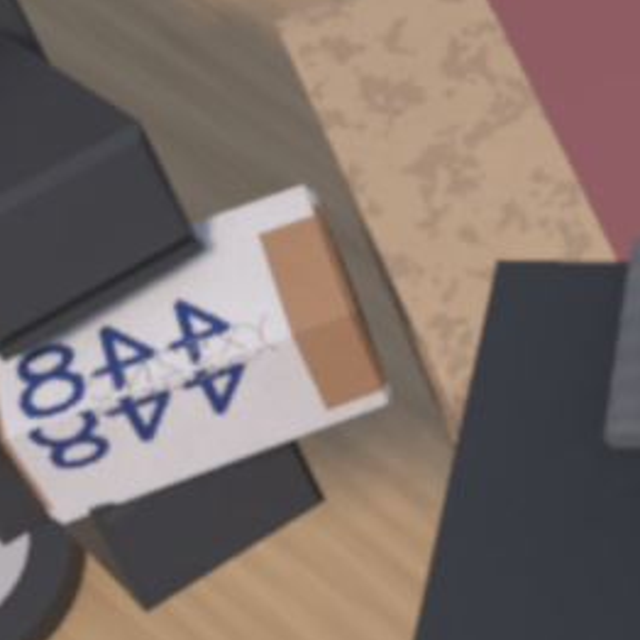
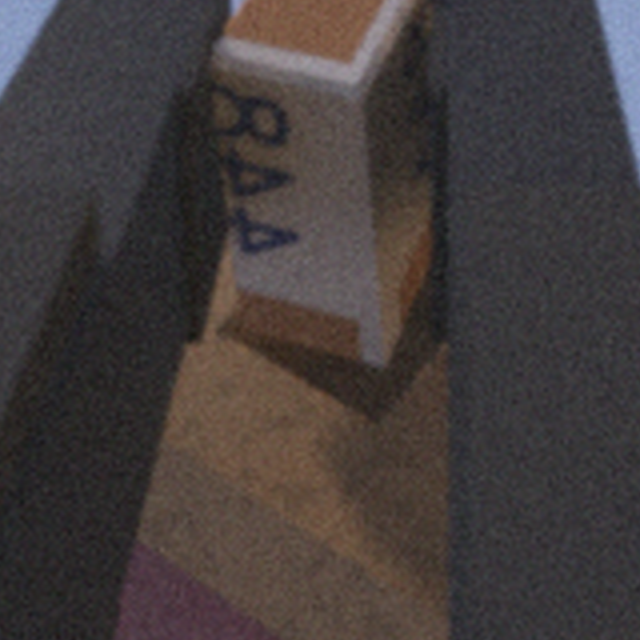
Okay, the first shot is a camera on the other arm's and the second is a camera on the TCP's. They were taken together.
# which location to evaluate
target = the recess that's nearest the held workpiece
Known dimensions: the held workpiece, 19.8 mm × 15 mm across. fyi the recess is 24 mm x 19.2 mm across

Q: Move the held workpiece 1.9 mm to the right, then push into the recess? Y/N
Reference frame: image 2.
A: No. Swing the held workpiece's tail end 2° to the right and 3° further from the camera, pivoting on its tip. Turn it 15° clockwise, as seen from its tail end. Then make that move, and slide it straight in.
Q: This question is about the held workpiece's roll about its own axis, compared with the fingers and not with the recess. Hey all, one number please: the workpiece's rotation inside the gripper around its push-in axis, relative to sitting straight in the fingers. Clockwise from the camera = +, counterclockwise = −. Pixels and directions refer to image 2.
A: 19°
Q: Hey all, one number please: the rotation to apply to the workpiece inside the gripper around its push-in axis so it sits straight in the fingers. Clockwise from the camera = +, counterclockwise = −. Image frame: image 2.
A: -19°
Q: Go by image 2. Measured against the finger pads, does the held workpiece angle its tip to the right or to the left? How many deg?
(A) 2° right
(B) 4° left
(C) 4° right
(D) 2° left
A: A
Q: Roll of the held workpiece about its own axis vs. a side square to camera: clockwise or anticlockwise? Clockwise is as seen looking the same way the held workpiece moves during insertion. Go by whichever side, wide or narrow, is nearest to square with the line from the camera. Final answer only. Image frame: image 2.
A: Clockwise
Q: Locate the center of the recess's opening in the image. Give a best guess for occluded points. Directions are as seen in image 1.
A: [395, 295]
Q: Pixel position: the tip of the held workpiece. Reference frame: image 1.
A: [352, 291]
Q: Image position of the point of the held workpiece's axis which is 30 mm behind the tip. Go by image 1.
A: [79, 390]
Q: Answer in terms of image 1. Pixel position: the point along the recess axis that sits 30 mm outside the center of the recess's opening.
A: [129, 407]
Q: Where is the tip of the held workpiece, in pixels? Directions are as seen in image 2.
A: [350, 274]
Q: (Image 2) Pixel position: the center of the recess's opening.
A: [369, 293]
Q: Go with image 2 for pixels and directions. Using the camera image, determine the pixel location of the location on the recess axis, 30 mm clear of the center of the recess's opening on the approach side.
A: [362, 74]
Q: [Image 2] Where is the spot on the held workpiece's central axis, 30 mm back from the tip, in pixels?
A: [330, 58]
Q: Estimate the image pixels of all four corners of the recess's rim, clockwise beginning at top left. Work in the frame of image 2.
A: [363, 185], [508, 259], [377, 420], [224, 329]
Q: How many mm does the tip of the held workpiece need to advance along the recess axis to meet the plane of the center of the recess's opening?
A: 4.0 mm
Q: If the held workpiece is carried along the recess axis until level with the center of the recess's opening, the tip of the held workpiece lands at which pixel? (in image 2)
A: [351, 301]
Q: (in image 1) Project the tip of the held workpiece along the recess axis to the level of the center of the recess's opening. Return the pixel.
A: [387, 277]
